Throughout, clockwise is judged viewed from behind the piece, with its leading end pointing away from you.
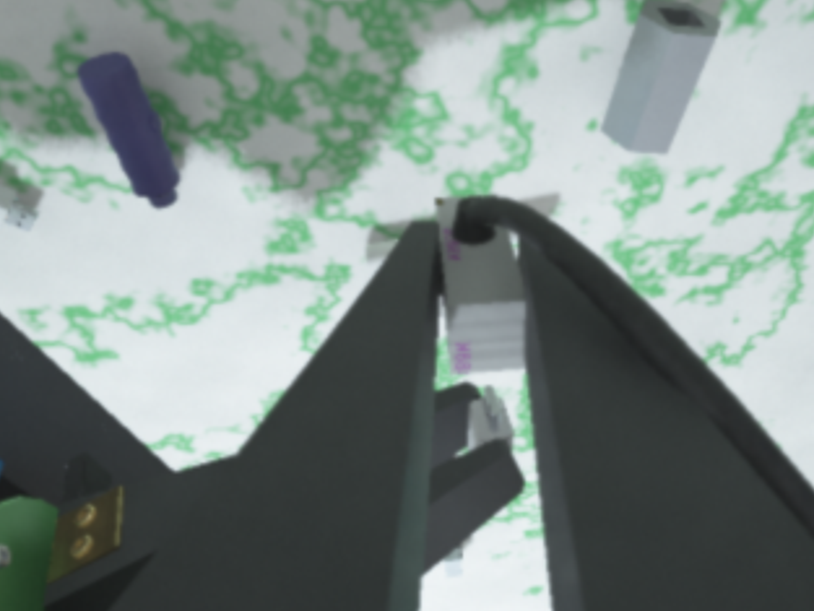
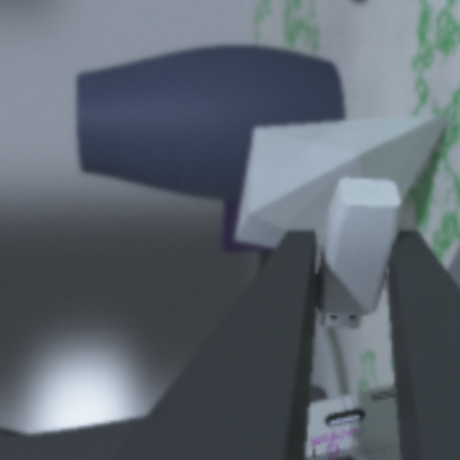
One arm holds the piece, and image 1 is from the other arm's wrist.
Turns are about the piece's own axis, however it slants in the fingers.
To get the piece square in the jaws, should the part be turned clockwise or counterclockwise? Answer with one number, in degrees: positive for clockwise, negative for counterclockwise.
6
